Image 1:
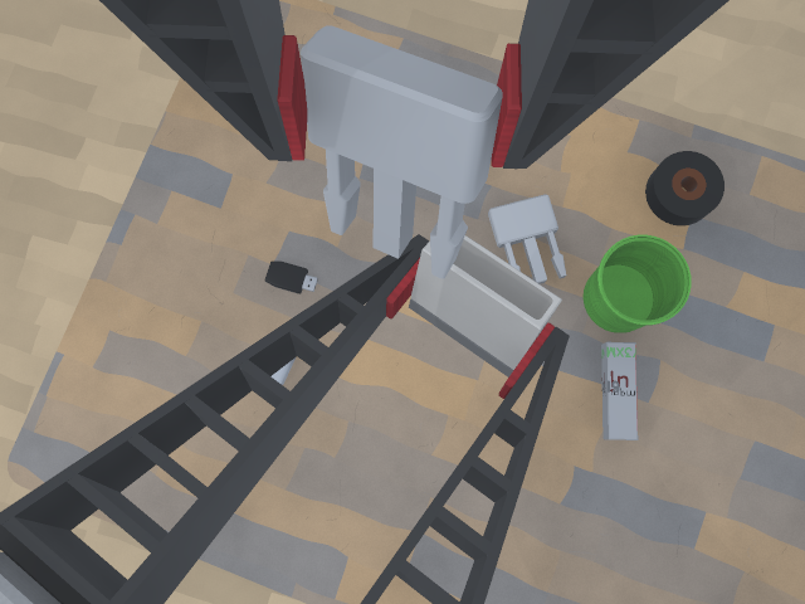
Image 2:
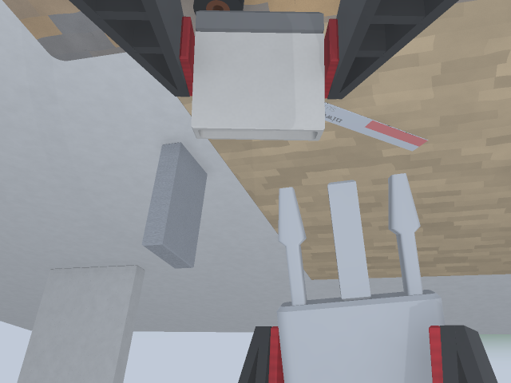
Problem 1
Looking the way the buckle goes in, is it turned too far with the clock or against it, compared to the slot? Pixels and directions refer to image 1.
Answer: Against it
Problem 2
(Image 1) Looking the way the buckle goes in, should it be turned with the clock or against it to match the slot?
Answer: With it
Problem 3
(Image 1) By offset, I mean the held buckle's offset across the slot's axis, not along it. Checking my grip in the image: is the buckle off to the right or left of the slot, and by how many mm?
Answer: Left, 24 mm
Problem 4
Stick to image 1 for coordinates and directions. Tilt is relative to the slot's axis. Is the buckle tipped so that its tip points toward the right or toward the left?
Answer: Its tip points toward the right.
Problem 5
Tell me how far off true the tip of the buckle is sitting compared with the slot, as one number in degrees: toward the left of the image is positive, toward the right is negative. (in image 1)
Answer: -5°
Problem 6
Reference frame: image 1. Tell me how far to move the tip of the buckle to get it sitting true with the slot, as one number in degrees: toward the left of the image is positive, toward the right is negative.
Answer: 5°
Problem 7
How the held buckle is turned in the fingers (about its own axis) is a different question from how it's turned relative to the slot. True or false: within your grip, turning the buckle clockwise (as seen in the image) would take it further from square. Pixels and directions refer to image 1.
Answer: True
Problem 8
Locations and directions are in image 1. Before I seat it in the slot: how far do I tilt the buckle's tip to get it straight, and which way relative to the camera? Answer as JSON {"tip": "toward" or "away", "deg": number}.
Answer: {"tip": "away", "deg": 6}
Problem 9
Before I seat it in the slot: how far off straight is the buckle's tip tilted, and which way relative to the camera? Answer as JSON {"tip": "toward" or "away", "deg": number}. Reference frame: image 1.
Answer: {"tip": "toward", "deg": 6}
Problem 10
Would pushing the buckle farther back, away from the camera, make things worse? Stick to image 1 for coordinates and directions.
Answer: No
